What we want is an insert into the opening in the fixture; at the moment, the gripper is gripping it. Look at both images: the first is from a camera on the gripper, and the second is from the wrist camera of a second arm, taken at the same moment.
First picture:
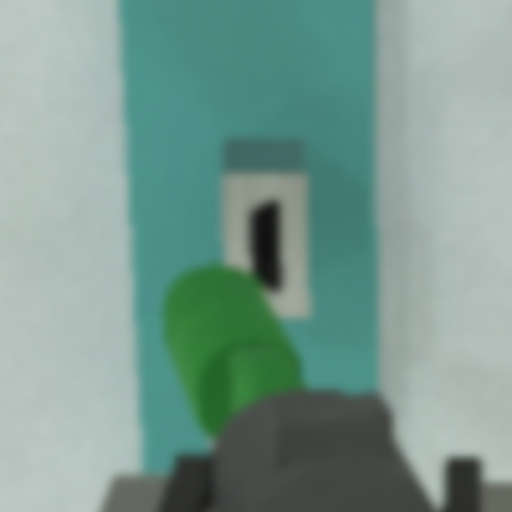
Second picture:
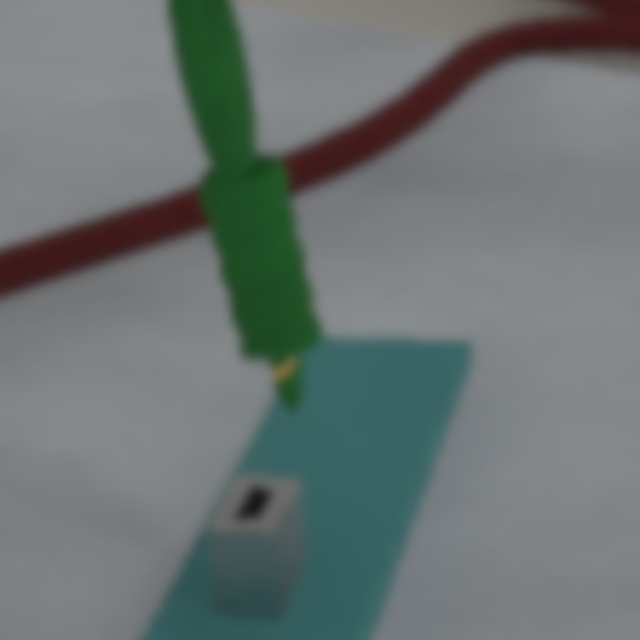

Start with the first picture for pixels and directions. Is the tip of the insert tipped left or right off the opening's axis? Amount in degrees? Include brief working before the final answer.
Tip at (203, 295)
30 mm back along its center line: (269, 435)
If it were straight, that would be at (192, 468)
The difference has a component of 75.4 px right
At about 16.49 px/mm, that's 75.4 / 16.49 = 4.6 mm
Its rear end leans asin(4.6 / 30) = 9° that way, so its tip points left
Answer: 9° left
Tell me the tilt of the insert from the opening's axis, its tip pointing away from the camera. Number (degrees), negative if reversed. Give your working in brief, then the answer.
Tip at (203, 295)
30 mm back along its center line: (269, 435)
If it were straight, that would be at (192, 468)
The difference has a component of 32.8 px closer to the camera
At about 15.03 px/mm, that's 32.8 / 15.03 = 2.2 mm
Its rear end leans asin(2.2 / 30) = 4° that way, so its tip points farther from the camera
Answer: +4
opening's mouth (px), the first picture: (265, 246)
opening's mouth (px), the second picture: (254, 503)
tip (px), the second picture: (296, 402)
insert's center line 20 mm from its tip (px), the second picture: (245, 196)
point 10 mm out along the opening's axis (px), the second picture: (247, 401)
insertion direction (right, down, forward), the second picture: [0.09, 0.95, 0.29]
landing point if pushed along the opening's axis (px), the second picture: (302, 505)
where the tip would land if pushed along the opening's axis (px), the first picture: (206, 248)
